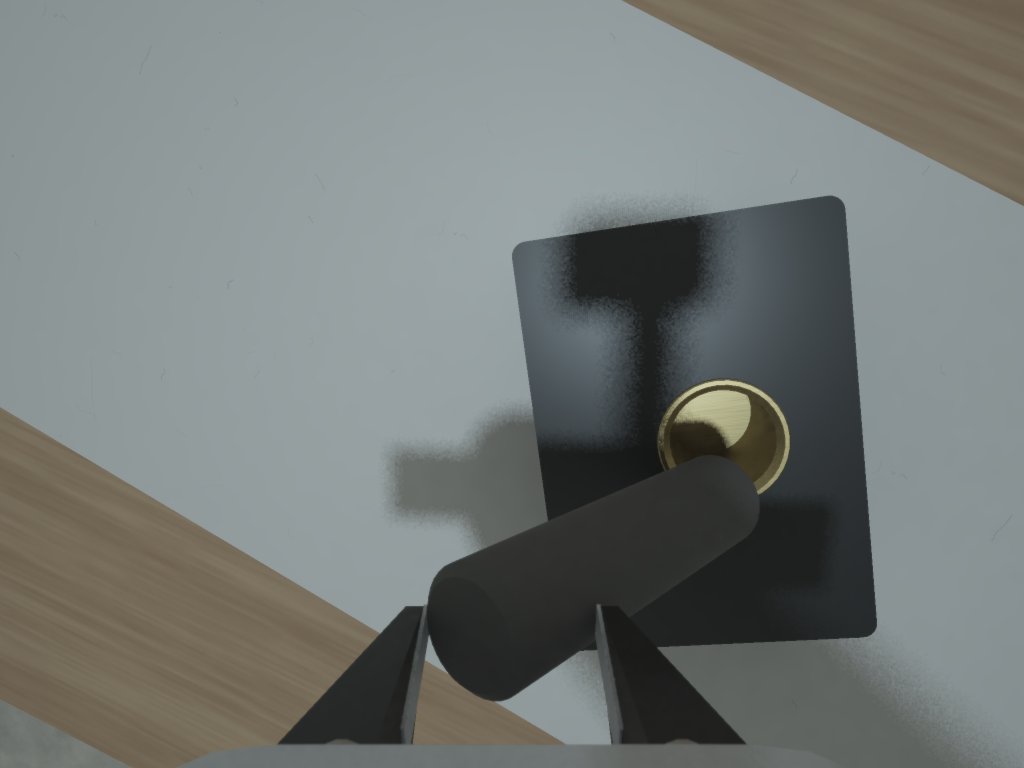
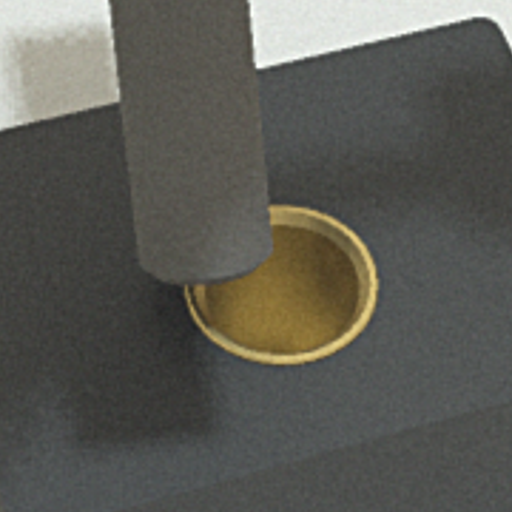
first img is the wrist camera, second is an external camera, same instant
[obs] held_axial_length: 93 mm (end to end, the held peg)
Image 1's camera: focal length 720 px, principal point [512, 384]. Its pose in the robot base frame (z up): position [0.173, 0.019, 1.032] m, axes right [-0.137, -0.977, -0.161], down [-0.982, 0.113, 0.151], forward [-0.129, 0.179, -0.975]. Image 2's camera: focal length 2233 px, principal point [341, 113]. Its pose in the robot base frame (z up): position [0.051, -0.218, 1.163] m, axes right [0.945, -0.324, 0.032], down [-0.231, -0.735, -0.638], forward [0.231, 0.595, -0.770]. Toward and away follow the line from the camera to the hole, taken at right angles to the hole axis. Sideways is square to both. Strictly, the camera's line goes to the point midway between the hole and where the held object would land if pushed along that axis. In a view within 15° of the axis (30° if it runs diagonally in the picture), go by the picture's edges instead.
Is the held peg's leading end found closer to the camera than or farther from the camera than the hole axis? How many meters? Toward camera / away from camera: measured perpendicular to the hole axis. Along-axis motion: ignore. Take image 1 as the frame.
Farther, 0.0112 m

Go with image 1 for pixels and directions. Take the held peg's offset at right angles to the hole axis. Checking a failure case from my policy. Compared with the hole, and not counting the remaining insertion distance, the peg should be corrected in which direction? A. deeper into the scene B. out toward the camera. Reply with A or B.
B

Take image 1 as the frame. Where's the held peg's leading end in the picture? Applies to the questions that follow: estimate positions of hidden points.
[718, 498]

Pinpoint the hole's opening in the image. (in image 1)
[723, 443]

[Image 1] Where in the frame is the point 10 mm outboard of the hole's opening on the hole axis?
[728, 452]

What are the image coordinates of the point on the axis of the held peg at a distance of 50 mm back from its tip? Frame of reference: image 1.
[613, 555]

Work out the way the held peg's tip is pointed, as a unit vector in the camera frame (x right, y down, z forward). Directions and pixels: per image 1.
[0.65, -0.12, 0.75]

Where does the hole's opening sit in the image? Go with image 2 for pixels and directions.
[282, 281]

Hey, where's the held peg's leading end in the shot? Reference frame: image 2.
[207, 263]

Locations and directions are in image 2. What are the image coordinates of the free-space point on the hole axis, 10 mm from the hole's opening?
[283, 248]

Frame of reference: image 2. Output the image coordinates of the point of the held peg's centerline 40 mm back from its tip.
[184, 46]

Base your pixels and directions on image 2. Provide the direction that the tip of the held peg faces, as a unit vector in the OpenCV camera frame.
[0.08, 0.94, 0.33]

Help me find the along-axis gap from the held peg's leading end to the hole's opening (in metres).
0.0065 m

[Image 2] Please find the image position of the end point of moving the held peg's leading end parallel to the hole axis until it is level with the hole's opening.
[207, 285]

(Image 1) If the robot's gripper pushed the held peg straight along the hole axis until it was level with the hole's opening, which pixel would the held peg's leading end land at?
[715, 490]

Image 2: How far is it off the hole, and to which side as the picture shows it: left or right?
13.2 mm to the left
